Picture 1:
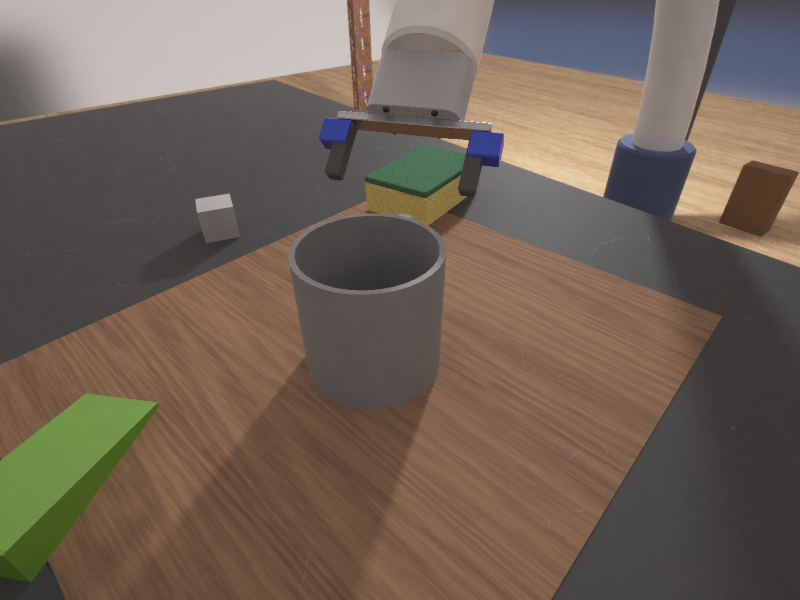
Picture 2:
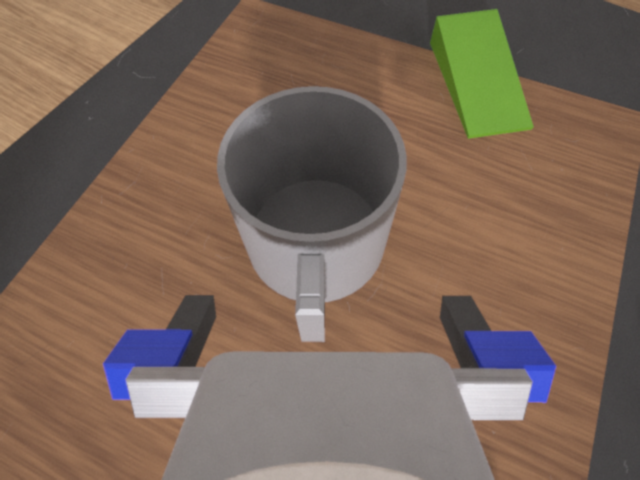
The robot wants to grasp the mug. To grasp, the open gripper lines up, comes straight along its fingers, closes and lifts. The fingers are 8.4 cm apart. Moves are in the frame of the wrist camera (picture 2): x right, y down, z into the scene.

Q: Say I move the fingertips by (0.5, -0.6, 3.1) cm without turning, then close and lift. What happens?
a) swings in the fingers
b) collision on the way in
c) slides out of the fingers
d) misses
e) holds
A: e

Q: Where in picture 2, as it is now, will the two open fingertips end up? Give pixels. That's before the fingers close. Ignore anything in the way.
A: (242, 279) and (430, 279)

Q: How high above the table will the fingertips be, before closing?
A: 6.5 cm

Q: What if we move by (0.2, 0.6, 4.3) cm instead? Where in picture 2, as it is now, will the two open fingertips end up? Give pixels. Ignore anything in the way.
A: (241, 302) and (418, 303)

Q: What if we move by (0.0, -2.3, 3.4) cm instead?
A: (233, 243) and (419, 243)

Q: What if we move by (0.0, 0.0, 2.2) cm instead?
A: (228, 296) and (425, 296)

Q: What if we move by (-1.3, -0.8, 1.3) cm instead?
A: (192, 280) and (398, 281)
